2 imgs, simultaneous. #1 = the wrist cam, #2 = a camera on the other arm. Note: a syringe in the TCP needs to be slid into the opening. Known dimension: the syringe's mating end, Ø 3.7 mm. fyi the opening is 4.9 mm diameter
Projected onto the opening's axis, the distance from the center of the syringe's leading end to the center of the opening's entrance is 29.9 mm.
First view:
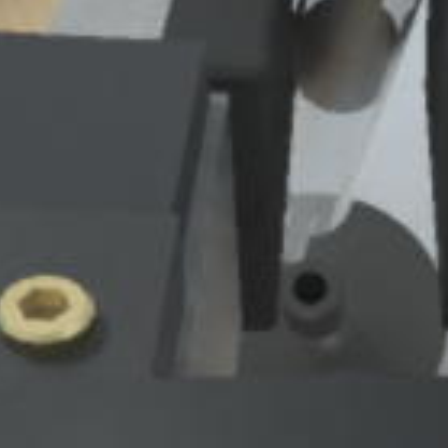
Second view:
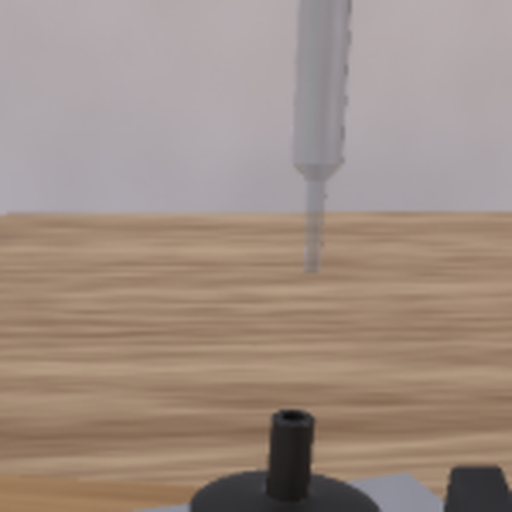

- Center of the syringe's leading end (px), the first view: (291, 250)
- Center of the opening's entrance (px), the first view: (310, 288)
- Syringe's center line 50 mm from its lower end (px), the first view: (341, 64)
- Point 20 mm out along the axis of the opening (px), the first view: (304, 254)
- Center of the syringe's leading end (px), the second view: (312, 270)
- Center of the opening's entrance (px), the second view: (293, 416)
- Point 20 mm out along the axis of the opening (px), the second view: (301, 318)
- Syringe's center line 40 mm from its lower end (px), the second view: (323, 34)
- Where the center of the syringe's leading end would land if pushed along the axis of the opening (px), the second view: (299, 420)
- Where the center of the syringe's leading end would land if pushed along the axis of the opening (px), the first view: (301, 301)
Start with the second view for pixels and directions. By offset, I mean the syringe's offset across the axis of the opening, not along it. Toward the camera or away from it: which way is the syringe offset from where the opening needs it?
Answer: Toward
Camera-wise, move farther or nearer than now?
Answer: Farther
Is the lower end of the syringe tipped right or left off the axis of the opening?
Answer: Right
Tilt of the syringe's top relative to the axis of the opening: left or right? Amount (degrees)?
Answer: Left, 2.0°
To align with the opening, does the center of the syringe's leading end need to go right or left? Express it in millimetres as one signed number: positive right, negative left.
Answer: -1
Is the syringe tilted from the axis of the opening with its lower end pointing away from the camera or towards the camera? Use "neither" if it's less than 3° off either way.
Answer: Towards
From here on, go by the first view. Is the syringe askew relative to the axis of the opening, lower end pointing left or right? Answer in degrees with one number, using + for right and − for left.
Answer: -7.2
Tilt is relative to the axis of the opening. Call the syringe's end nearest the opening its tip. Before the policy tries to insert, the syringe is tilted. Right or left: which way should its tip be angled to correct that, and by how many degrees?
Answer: Right, 7.2 degrees
